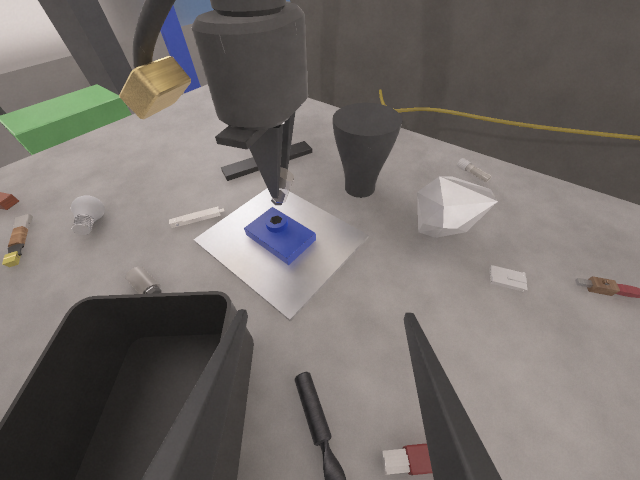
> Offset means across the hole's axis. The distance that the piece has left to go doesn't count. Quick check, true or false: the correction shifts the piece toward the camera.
True
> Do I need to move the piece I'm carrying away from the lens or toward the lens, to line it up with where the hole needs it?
I need to move it toward the lens.
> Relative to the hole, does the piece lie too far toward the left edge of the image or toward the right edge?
It lies too far toward the right edge.
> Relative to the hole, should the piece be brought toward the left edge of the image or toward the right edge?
It should be brought toward the left edge.
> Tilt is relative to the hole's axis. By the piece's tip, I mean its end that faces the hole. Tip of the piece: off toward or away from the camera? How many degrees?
Away, 12°
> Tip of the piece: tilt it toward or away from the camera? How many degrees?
Toward, 12°
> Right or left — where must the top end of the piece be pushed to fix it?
It must be pushed to the left.
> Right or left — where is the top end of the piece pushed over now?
It is pushed over to the right.
